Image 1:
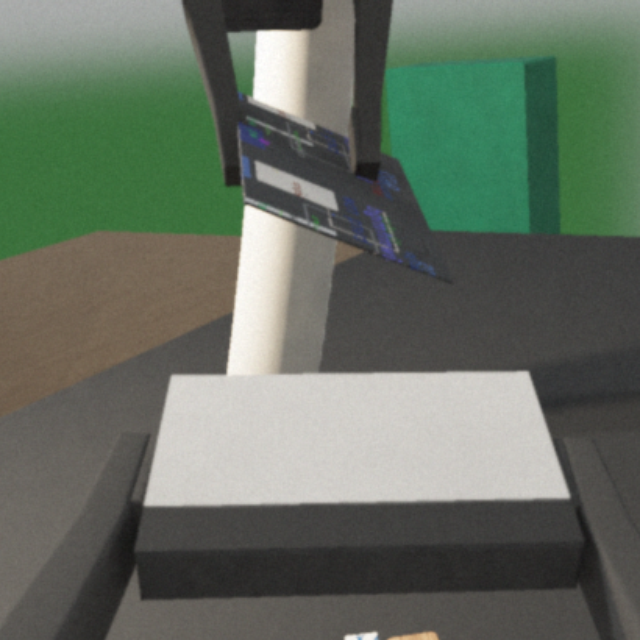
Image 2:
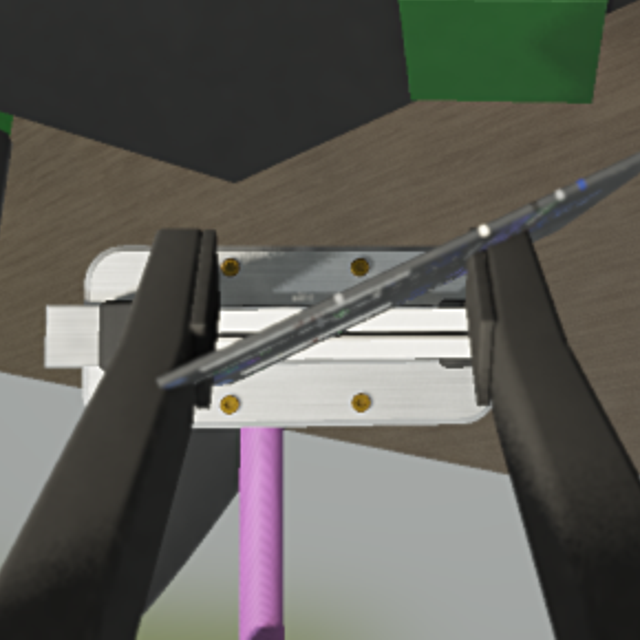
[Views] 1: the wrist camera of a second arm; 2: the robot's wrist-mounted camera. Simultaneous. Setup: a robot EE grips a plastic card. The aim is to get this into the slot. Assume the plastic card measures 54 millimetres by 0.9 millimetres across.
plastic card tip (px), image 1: (352, 245)
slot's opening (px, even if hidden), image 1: (351, 395)
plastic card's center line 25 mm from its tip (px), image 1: (341, 204)
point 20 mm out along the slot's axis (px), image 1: (348, 338)
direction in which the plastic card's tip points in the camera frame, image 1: [0.15, 0.52, -0.84]
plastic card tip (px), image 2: (395, 304)
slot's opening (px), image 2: (340, 333)
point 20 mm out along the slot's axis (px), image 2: (349, 331)
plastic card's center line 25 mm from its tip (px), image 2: (402, 294)
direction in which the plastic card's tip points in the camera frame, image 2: [-0.03, 0.18, 0.98]
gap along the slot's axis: 69 mm
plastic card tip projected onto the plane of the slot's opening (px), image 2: (353, 319)
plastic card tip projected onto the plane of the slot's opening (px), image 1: (366, 408)
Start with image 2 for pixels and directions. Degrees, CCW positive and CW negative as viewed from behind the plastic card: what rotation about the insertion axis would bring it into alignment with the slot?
-25°
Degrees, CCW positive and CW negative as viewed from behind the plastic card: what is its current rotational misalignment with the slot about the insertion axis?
25°
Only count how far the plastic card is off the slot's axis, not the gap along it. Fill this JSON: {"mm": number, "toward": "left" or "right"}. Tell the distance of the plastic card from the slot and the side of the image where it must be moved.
{"mm": 3, "toward": "left"}
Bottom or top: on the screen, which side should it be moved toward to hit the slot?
bottom
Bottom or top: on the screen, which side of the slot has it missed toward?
top
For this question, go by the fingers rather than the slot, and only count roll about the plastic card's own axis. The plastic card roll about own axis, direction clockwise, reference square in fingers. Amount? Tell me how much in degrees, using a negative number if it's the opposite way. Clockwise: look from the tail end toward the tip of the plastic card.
-25
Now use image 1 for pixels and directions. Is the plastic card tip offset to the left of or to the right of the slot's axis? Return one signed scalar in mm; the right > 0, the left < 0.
+2
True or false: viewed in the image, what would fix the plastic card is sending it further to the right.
False
